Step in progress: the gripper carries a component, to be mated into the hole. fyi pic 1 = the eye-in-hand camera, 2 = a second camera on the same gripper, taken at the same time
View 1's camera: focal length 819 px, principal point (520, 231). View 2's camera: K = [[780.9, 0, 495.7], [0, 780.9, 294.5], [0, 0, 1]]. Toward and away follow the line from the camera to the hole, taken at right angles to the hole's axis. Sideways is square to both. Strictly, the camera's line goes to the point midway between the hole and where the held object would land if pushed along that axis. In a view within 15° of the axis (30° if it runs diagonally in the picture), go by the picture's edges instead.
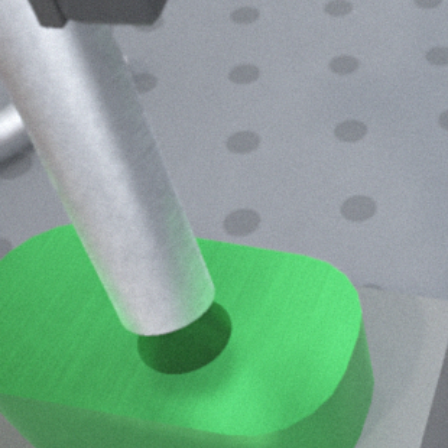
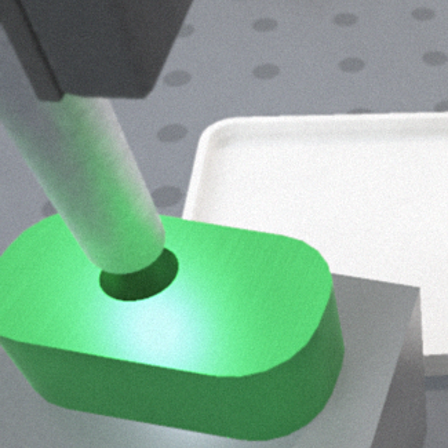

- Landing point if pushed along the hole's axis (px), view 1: (184, 334)
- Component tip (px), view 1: (168, 302)
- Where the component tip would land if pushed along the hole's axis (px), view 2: (140, 272)
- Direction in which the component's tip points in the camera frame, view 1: [0.07, 0.80, 0.60]
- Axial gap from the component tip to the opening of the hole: 7.9 mm
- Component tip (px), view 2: (125, 239)

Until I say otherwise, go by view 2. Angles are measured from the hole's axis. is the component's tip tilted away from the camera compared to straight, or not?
yes
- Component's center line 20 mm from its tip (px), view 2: (86, 166)
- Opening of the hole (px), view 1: (185, 334)
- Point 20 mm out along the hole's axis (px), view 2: (97, 182)

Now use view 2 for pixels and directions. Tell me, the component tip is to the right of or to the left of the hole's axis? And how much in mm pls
Right, 0.1 mm
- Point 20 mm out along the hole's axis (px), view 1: (140, 246)
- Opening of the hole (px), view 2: (139, 272)
